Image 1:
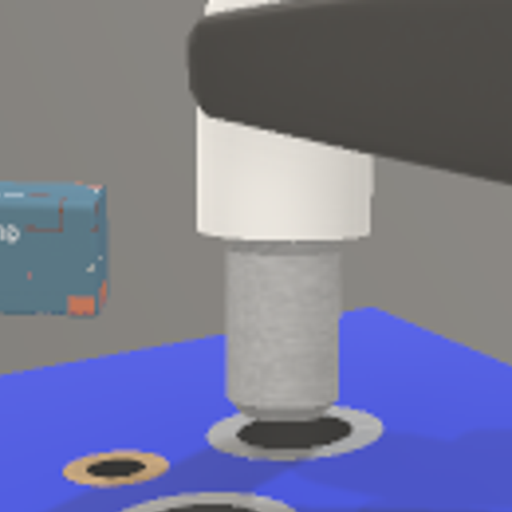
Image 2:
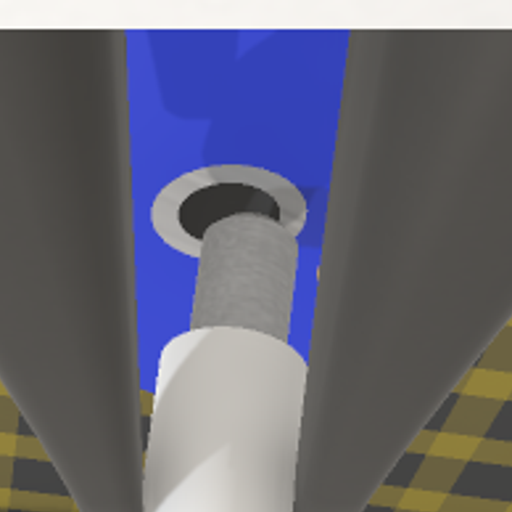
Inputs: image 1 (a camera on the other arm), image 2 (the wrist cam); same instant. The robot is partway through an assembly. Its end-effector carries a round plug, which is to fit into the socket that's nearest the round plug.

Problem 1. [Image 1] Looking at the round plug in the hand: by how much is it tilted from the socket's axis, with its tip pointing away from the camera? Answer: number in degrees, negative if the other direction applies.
-6

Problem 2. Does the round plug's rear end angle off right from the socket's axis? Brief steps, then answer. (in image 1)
Tip at (282, 414)
20 mm back along its center line: (284, 148)
If it were straight, that would be at (268, 152)
The difference has a component of 16.6 px right
At about 13.22 px/mm, that's 16.6 / 13.22 = 1.3 mm
Its rear end leans asin(1.3 / 20) = 4° that way, so its tip points left
=> Yes

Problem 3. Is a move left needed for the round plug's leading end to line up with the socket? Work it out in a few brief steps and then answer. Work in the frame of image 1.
Tip at (282, 414), socket at (295, 431)
Gap along the axis ≈ 2.0 mm
Pushed straight in, it lands at (283, 439)
Its miss has a component of 11.9 px left
Scale that way ≈ 12.38 px/mm
Offset = 11.9 / 12.38 = 1.0 mm
=> No
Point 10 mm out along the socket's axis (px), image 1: (288, 307)
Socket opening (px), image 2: (229, 214)
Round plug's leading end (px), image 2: (251, 233)
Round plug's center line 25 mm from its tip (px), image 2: (219, 479)
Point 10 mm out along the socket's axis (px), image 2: (229, 310)
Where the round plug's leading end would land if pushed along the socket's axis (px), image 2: (251, 214)
